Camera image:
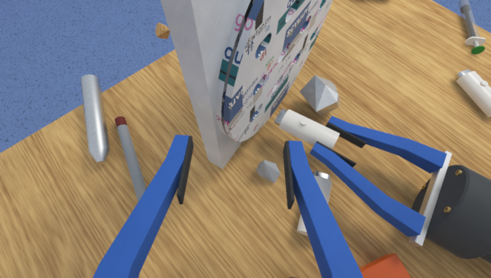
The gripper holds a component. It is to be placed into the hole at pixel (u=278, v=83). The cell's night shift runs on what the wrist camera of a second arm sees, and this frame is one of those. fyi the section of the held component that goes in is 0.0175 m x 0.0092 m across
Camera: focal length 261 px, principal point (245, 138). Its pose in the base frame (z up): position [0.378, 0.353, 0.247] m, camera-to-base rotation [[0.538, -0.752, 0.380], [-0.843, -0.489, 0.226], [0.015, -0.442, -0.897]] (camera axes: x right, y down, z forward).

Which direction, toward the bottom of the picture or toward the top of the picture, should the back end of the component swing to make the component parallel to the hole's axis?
Down
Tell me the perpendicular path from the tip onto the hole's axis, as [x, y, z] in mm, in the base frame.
[11.7, 0.0, 29.6]
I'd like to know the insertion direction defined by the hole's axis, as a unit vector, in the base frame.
[0.00, 1.00, 0.00]
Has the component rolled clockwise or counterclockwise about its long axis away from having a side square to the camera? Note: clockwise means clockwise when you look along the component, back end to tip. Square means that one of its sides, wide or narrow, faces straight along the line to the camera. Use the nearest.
Clockwise
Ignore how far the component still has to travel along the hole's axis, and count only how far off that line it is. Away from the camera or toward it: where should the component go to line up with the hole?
Toward it
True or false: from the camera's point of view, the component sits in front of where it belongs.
False
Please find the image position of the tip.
(278, 115)
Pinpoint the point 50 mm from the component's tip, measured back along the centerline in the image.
(326, 139)
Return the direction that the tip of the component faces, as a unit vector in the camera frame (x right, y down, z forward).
[-0.86, -0.46, 0.25]
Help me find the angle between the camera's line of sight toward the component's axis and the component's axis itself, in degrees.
80°
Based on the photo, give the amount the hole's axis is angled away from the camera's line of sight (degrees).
77°
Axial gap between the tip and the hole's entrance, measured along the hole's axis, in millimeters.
11.4 mm
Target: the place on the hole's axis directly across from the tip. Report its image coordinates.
(289, 88)
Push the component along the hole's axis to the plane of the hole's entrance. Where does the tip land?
(268, 110)
